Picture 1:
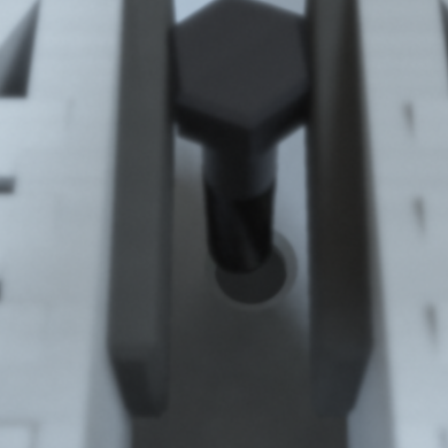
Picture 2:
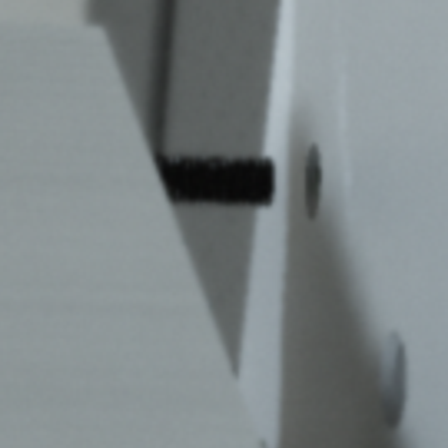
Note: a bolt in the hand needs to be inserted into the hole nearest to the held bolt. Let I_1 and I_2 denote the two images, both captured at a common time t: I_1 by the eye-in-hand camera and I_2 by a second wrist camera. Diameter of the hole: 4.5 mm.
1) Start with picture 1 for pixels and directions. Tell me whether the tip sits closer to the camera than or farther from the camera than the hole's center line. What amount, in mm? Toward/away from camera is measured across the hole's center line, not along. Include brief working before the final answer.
Picture 1: tip at [239, 245], hole at [251, 266]
Picture 2: tip at [271, 182], hole at [312, 181]
Let g be the gap along the axis, d the offset away from picture 1's camera, and s the offset to the right in picture 1
s ≈ -0.7 mm
In picture 1 it looks 1.2 mm out along the axis: 0.36 g + 0.93 d + 0.01 s = 1.2
In picture 2 it looks 3.1 mm out along the axis: 0.98 g + 0.09 d - 0.19 s = 3.1
Solving: g = 3.0 mm, d = 0.1 mm
Answer: 0.1 mm farther
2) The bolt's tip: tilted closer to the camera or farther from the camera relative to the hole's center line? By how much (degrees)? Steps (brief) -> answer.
Tip at [239, 245]
20 mm back along its center line: [239, 77]
If it were straight, that would be at [244, 77]
The difference has a component of 0.0 px closer to the camera
At about 19.11 px/mm, that's 0.0 / 19.11 = 0.0 mm
Its rear end leans asin(0.0 / 20) = 0° that way
Answer: 0 degrees
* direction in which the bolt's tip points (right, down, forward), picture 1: [0.00, 0.46, 0.89]
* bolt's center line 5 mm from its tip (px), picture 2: [203, 180]
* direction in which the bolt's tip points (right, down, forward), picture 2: [0.99, 0.04, 0.15]
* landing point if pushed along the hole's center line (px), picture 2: [310, 183]
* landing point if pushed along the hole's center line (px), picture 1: [239, 263]
